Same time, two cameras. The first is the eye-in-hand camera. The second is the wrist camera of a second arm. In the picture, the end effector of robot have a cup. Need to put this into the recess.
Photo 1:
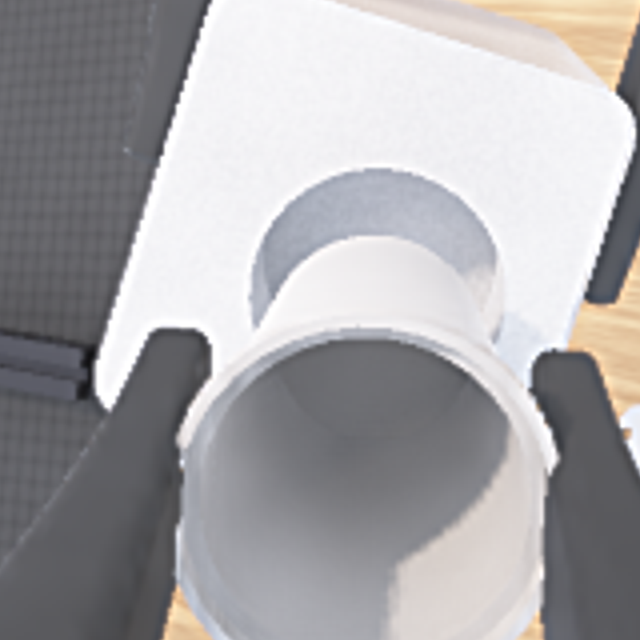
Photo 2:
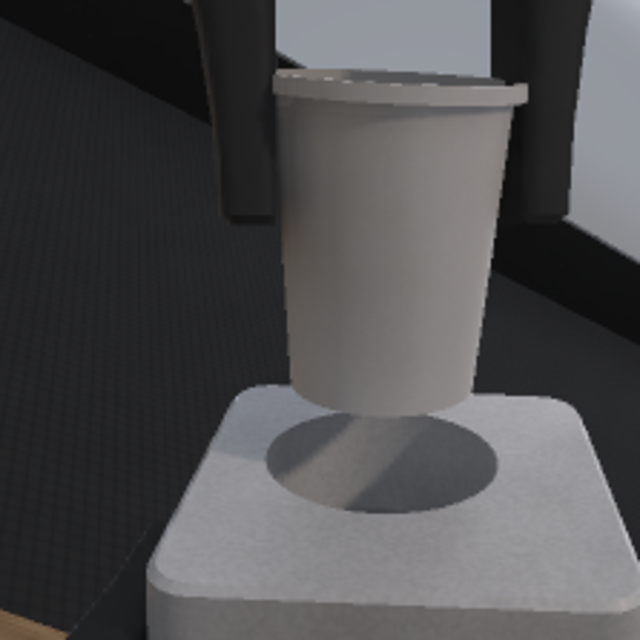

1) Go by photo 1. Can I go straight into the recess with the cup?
Yes. It's lined up and straight, so push it straight in.
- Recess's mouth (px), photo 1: (377, 295)
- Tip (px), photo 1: (374, 341)
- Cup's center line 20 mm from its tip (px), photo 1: (370, 418)
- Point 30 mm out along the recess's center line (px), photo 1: (371, 399)
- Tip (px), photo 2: (382, 380)
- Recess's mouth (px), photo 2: (382, 455)
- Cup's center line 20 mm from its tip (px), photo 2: (388, 225)
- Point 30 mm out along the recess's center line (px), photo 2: (392, 223)
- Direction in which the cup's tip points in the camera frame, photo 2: [-0.05, 0.97, 0.22]
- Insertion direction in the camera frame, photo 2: [-0.05, 0.97, 0.22]
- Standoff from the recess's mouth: 9 mm
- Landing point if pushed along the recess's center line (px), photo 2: (379, 449)
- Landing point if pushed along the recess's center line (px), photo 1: (376, 312)
